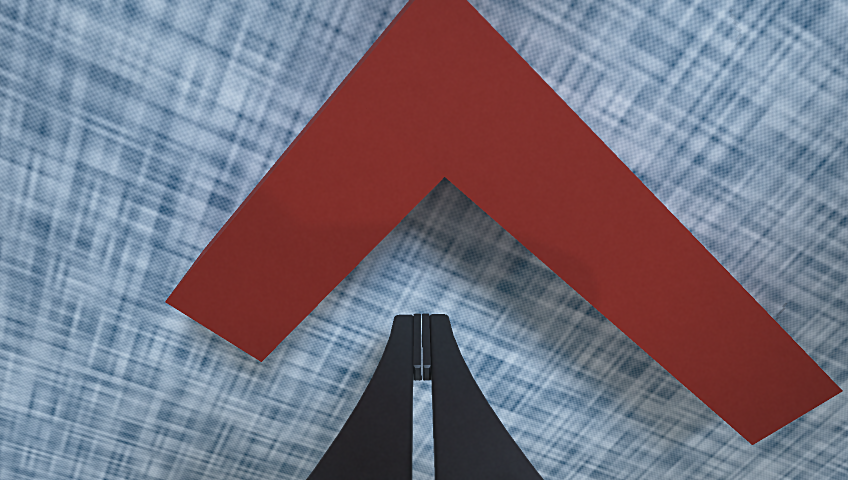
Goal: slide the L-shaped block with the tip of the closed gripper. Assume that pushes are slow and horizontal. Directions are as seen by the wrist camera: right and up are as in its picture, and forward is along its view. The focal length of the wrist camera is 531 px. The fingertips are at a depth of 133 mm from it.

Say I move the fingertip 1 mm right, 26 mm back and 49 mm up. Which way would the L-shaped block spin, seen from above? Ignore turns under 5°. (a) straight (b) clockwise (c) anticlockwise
b
